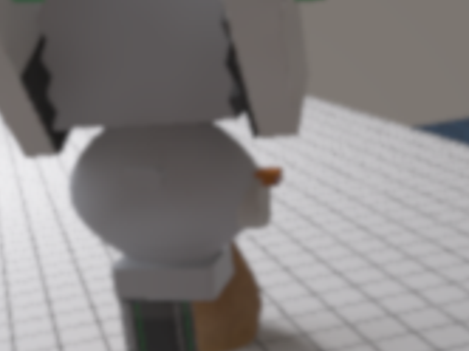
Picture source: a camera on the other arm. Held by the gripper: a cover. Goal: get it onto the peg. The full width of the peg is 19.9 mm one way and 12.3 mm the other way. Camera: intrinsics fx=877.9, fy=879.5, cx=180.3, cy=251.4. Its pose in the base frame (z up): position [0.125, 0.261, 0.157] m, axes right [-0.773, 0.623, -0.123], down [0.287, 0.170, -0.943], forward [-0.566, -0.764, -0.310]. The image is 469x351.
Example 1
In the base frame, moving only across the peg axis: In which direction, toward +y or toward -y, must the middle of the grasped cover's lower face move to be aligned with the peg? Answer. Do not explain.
-y
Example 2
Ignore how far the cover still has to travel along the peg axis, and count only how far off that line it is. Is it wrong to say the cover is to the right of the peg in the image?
No
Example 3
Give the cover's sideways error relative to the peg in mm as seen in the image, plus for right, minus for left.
+5.7 mm
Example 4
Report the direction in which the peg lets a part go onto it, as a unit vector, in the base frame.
[0.00, 0.00, -1.00]
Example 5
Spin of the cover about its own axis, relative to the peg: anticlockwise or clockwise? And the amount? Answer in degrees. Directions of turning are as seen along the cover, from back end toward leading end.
1 deg anticlockwise
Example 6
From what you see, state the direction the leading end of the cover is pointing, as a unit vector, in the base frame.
[0.01, -0.01, -1.00]
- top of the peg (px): [153, 293]
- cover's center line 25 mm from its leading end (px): [163, 193]
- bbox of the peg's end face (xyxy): [117, 285, 190, 303]
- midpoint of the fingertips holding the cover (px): [164, 116]
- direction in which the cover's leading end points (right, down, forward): [0.11, 0.94, 0.31]
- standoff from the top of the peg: 1.8 mm
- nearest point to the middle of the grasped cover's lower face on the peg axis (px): [153, 287]
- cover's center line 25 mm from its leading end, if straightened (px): [162, 193]
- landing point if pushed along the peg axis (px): [175, 292]
